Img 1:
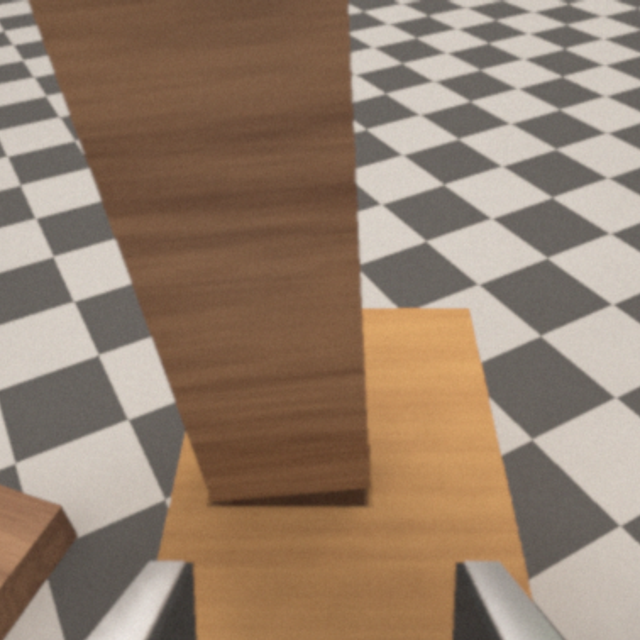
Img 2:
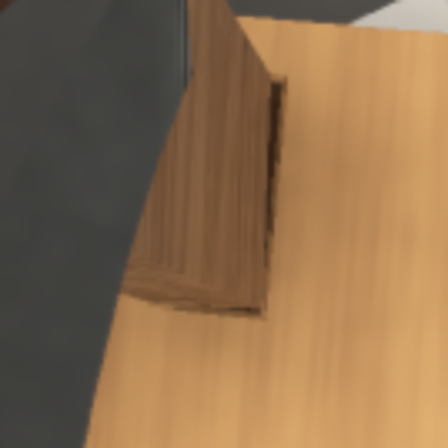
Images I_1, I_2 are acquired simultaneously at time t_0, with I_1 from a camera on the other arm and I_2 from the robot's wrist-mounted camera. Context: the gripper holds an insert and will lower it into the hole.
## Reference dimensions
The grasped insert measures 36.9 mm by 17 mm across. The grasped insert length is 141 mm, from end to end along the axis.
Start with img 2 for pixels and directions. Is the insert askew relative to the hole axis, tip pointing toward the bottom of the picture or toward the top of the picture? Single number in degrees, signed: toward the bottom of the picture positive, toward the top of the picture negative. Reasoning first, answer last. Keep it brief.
Tip at (213,189)
50 mm back along its center line: (147,134)
If it were straight, that would be at (142,158)
The difference has a component of 23.6 px toward the top of the picture
At about 7.96 px/mm, that's 23.6 / 7.96 = 3.0 mm
Its tail end leans asin(3.0 / 50) = 3° that way, so its tip points toward the bottom of the picture
Final answer: +3
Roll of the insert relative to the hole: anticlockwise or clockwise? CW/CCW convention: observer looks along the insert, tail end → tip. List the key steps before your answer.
Across its tip, its midline runs from (209,300) to (218,81)
Matched to the hole, that would run from (201,299) to (225,81)
So it's rolled about 4° anticlockwise
Final answer: Anticlockwise
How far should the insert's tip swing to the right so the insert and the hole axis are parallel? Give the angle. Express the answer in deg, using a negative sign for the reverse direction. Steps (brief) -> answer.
Tip at (213,189)
50 mm back along its center line: (147,134)
If it were straight, that would be at (142,158)
The difference has a component of 4.2 px to the right
At about 7.83 px/mm, that's 4.2 / 7.83 = 0.5 mm
Its tail end leans asin(0.5 / 50) = 1° that way, so its tip points to the left
Final answer: +1
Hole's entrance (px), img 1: (291,474)
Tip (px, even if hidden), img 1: (290,468)
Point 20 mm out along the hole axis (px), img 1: (286,419)
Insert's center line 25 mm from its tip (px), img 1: (276,396)
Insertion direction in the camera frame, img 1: [0.02, 0.68, 0.74]
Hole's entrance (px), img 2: (216,191)
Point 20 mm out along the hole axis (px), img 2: (192,180)
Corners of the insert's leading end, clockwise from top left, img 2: (172,79), (265,82), (257,302), (161,298)
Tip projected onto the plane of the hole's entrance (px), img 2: (216,191)
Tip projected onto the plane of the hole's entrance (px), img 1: (291,474)
